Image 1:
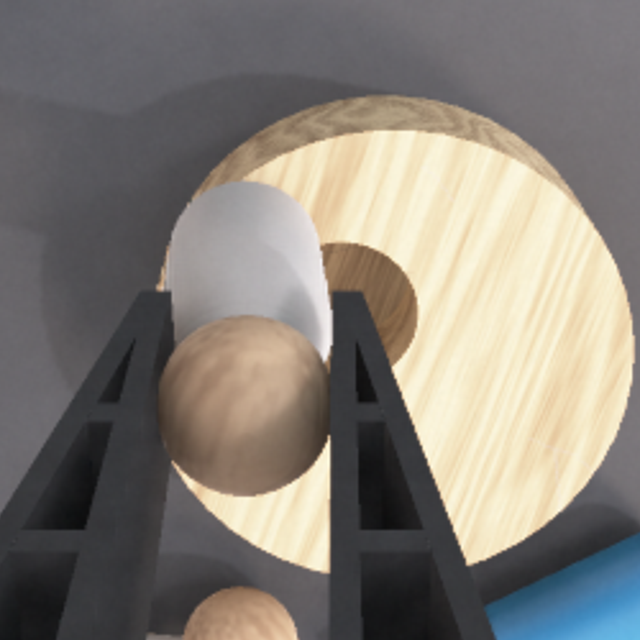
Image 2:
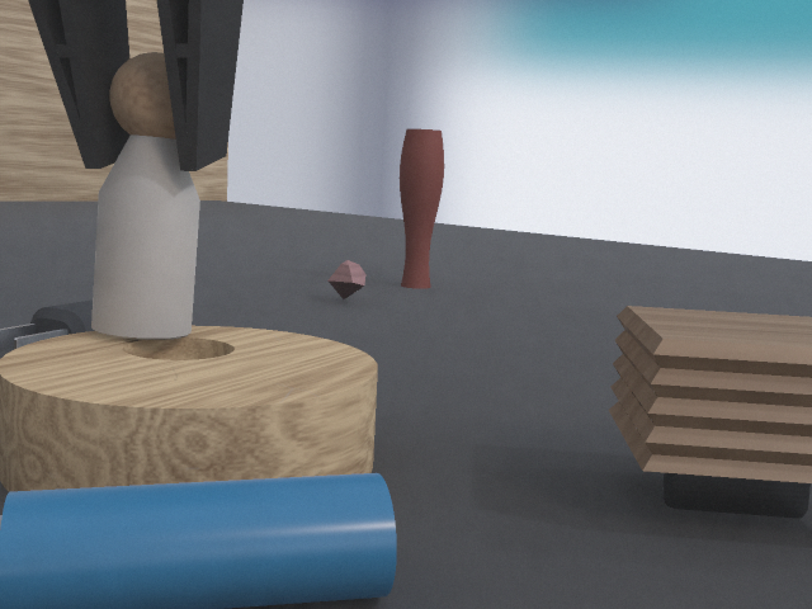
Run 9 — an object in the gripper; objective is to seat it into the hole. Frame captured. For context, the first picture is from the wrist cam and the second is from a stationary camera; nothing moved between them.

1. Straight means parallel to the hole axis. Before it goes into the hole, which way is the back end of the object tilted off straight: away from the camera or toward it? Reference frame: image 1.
The back end is tilted 2° toward the camera.
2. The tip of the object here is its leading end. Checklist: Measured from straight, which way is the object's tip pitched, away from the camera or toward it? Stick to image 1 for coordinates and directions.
The tip is pitched 2° away from the camera.
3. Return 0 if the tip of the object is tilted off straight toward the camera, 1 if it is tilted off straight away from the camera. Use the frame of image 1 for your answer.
1
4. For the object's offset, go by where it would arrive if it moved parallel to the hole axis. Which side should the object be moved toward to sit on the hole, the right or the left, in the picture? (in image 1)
right
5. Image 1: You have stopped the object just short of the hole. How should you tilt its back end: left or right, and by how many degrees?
Left, 2°
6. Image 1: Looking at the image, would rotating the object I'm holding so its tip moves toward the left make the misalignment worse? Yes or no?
Yes
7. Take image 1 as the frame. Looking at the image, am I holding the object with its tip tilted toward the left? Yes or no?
Yes
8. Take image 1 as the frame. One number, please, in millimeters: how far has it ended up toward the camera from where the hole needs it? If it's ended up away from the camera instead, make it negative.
+10.5 mm
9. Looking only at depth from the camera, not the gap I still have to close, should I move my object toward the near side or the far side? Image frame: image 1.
Toward the far side.
